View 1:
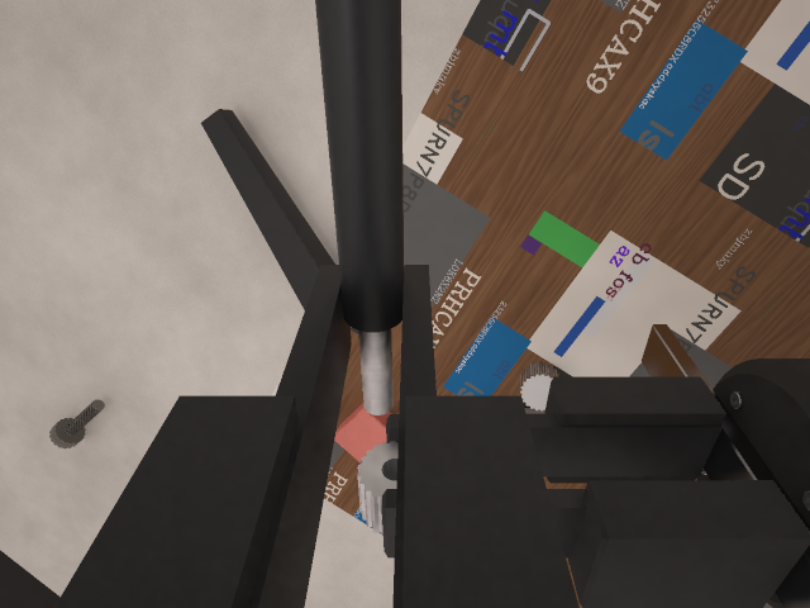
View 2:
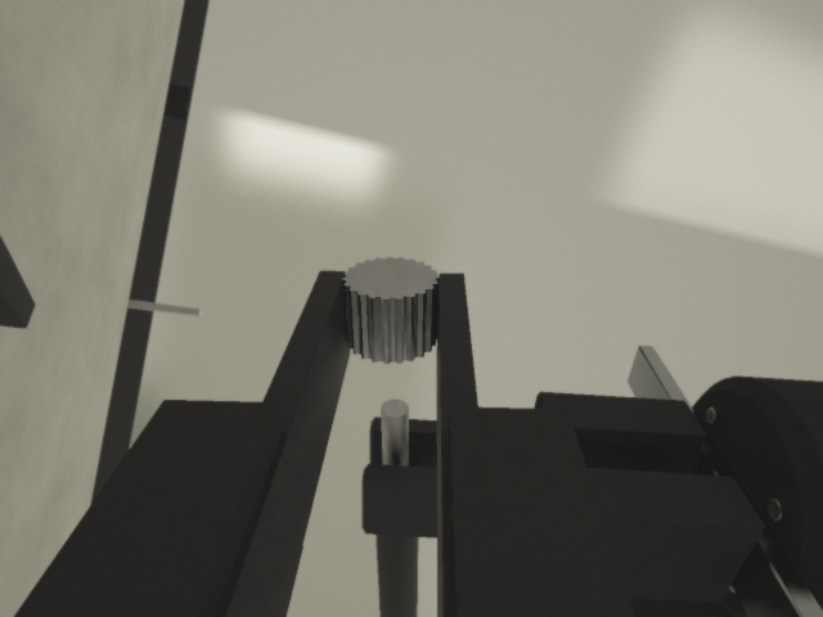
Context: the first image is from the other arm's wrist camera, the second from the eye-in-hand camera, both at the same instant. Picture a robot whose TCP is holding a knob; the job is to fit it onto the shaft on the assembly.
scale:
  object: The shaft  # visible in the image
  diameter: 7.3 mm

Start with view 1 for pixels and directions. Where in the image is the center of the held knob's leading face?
x=395, y=469
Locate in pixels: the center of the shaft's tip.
x=378, y=404
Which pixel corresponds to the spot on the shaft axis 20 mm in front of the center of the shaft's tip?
x=381, y=459
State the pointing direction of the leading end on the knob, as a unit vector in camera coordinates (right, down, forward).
[0.01, -0.83, -0.55]
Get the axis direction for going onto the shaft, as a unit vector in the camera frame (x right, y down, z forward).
[0.00, -0.83, -0.56]
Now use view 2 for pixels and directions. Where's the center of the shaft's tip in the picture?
x=394, y=408
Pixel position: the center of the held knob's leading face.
x=391, y=337
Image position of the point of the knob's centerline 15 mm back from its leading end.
x=390, y=279
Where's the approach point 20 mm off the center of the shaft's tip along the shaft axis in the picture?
x=393, y=343
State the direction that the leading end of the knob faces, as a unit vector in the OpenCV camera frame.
[-0.01, 0.86, 0.50]
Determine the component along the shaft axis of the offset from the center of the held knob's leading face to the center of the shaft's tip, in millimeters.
24.1 mm
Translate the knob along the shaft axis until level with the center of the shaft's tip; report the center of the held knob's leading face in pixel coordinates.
x=393, y=417
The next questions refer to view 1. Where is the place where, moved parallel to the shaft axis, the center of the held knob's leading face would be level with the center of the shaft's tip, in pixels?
x=393, y=404
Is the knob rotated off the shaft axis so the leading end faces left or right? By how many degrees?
0°
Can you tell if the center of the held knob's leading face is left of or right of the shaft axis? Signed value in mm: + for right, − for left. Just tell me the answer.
3.7
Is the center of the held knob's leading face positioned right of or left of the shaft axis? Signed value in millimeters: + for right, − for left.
3.7
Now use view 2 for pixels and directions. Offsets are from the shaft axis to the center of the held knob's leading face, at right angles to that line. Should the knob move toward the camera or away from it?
away
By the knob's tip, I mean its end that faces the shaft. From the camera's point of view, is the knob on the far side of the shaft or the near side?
The near side
